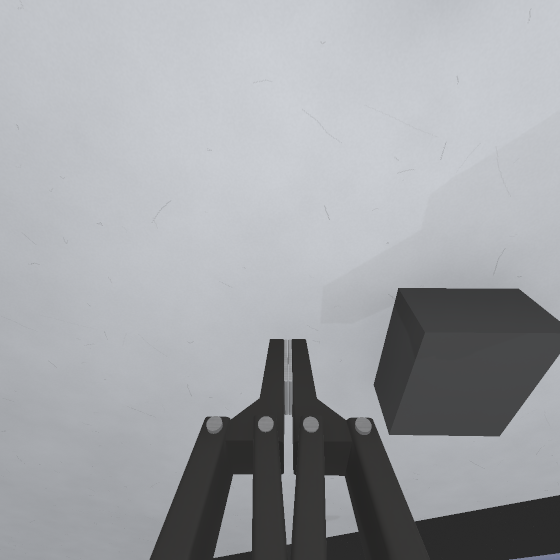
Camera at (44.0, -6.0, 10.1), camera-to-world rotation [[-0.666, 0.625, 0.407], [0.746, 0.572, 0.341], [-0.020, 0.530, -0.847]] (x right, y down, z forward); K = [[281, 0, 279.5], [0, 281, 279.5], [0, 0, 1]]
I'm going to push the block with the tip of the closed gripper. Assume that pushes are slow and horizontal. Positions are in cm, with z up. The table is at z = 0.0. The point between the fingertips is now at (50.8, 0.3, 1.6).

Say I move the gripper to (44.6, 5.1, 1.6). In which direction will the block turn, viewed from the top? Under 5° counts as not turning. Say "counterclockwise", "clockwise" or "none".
clockwise

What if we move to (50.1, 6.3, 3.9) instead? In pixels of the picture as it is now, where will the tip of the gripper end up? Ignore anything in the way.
(405, 458)

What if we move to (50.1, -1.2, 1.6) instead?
(272, 330)
